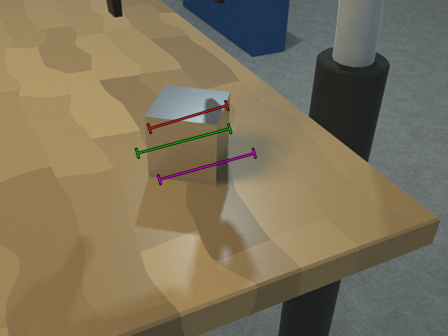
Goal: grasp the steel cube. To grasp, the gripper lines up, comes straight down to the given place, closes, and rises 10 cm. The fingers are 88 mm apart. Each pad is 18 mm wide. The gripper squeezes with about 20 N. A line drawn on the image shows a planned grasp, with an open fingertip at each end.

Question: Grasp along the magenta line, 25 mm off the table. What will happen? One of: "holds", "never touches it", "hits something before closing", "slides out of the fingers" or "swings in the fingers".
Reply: slides out of the fingers
